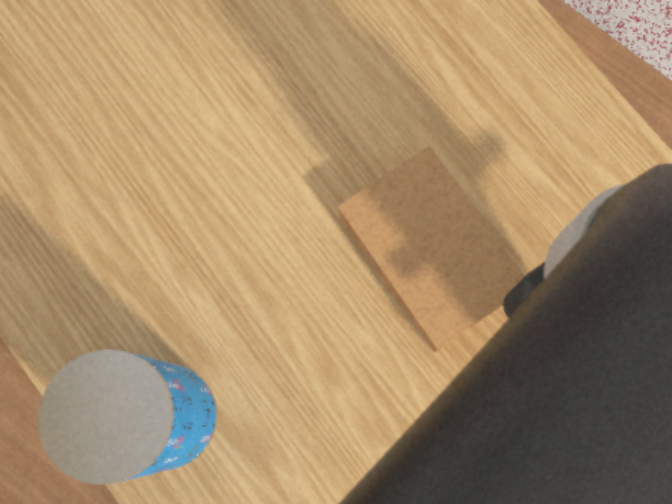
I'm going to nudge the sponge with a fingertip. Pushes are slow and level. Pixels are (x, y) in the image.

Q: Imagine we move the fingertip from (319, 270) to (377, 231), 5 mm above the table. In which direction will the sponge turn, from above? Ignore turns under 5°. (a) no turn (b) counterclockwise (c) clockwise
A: c

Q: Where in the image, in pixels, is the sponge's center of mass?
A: (432, 249)

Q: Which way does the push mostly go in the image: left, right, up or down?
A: right
